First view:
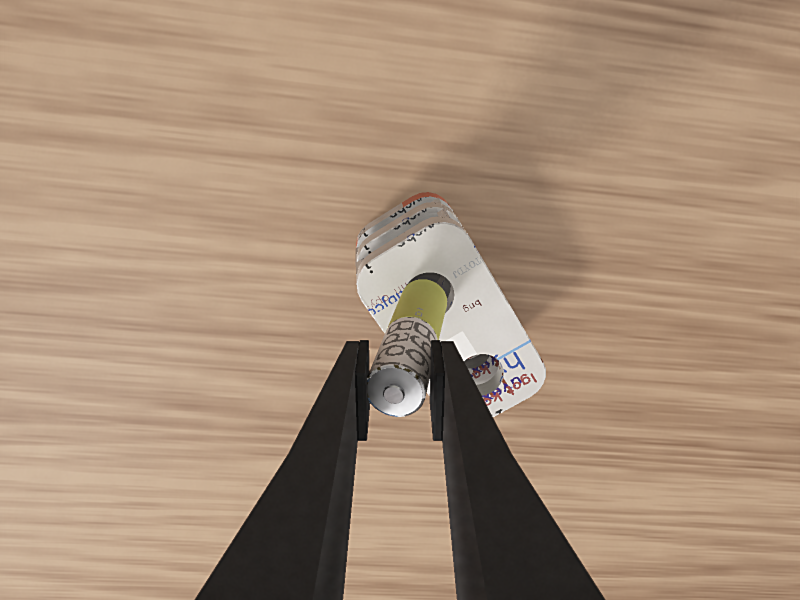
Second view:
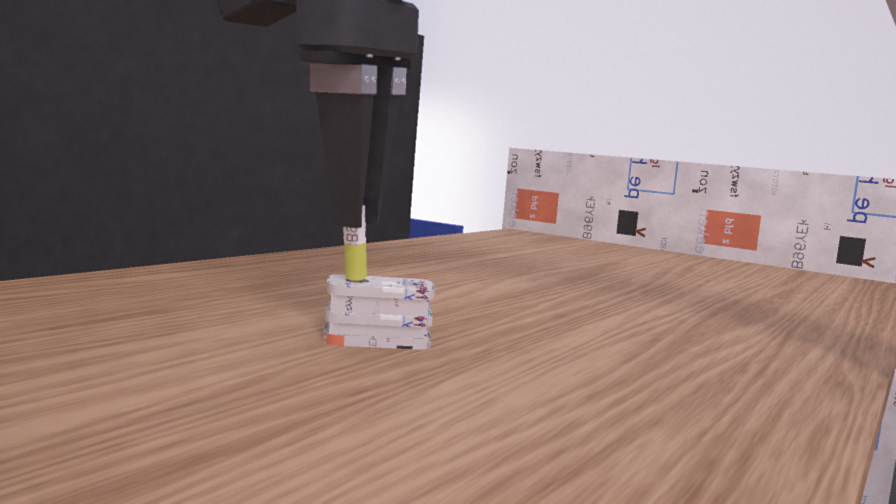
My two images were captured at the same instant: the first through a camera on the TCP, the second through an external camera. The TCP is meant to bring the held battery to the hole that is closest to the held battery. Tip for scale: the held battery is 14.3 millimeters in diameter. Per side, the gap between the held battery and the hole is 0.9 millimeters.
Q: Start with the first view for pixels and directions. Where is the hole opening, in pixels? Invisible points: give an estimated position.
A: (428, 296)
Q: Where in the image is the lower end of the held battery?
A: (424, 300)
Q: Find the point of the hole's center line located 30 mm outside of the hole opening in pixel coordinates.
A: (442, 340)
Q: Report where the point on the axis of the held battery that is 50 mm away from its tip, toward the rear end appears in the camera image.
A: (394, 392)
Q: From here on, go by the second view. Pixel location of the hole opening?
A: (357, 280)
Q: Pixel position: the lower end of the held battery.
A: (356, 276)
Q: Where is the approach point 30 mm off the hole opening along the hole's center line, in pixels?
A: (360, 235)
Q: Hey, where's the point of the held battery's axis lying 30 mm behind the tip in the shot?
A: (354, 234)
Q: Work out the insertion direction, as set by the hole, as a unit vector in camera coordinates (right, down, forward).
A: [-0.08, 0.99, 0.14]
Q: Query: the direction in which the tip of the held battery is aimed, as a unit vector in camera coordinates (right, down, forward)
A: [-0.01, 0.93, 0.37]
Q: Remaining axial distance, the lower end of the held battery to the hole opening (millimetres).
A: 2.7 mm
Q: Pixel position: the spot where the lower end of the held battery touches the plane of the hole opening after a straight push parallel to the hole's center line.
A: (355, 280)
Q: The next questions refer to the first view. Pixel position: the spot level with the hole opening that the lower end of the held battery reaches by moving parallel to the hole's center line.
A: (423, 296)
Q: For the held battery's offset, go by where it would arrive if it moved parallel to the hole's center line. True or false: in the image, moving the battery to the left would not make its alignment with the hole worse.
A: False
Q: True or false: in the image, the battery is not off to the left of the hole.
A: False
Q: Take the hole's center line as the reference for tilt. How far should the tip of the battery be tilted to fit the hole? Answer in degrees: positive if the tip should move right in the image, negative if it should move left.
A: -14°
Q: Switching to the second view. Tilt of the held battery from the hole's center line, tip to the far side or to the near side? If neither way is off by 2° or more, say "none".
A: Far side
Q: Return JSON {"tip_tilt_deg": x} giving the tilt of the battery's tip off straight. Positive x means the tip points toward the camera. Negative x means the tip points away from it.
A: {"tip_tilt_deg": -13}
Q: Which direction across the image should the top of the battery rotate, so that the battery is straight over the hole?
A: Right
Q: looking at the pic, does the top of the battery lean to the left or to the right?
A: left
